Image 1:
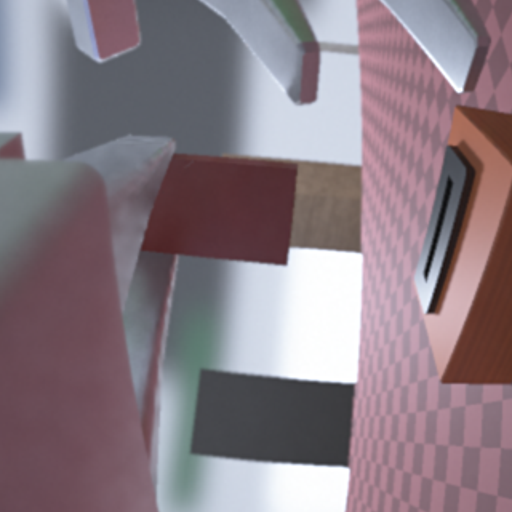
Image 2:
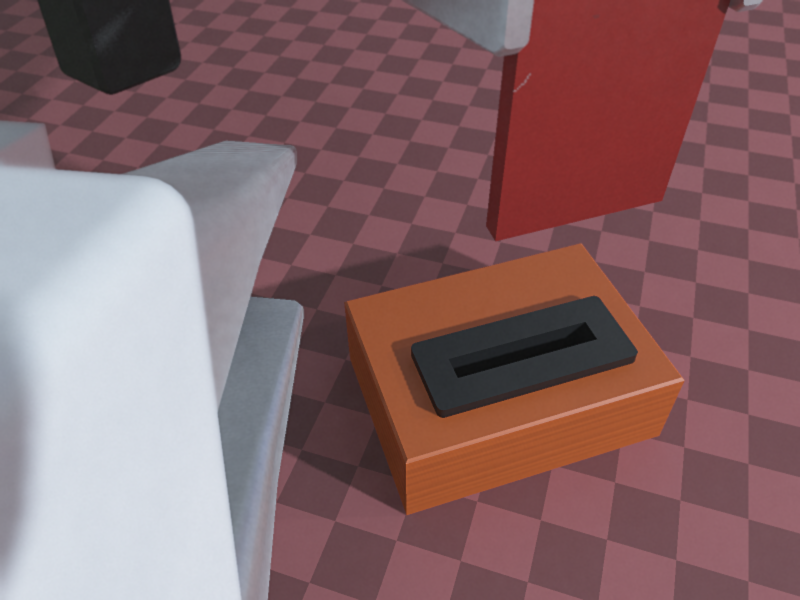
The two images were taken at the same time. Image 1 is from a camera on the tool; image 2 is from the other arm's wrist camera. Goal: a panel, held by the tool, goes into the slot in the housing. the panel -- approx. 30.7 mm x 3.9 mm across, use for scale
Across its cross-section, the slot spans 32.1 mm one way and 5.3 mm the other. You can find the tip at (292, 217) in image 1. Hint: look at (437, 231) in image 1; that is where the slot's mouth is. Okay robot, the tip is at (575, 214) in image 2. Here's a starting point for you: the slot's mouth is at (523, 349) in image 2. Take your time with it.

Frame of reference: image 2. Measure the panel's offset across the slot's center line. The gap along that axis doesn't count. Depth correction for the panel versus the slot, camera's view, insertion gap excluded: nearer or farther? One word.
farther
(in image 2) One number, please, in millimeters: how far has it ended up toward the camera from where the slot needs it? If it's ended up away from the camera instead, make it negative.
+2.6 mm
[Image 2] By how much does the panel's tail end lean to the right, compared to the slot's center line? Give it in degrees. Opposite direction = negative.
+1
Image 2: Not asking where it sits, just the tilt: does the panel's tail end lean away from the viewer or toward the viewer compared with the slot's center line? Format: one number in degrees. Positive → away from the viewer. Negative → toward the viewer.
-1
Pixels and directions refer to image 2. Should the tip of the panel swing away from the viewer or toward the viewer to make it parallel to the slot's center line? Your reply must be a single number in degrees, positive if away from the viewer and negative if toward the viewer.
-1
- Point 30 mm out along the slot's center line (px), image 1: (331, 221)
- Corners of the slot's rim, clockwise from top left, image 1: (448, 174), (453, 182), (426, 284), (422, 273)
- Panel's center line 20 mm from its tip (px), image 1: (221, 210)
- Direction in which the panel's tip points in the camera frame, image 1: [0.99, 0.10, -0.09]
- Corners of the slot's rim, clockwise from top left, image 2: (448, 359), (585, 321), (597, 339), (457, 378)
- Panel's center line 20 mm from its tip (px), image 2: (598, 111)
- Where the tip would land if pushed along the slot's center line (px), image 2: (543, 362)
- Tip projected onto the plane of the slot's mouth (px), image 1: (432, 229)
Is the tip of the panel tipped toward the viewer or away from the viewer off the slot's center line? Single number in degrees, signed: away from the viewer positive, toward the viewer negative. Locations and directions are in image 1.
-1
